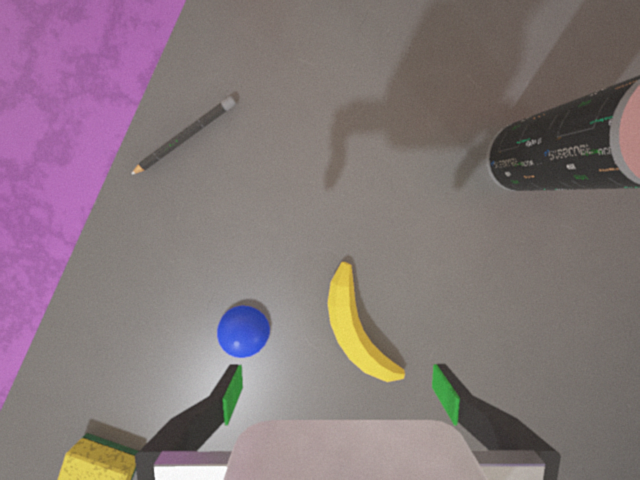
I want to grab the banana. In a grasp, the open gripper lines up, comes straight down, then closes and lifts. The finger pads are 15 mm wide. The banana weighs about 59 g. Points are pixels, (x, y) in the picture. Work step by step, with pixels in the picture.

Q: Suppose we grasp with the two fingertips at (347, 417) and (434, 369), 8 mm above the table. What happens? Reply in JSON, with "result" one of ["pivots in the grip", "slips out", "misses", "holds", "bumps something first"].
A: Way in: clear.
Between the pads: nothing. They close 2 mm to the side of it.
Answer: {"result": "misses"}
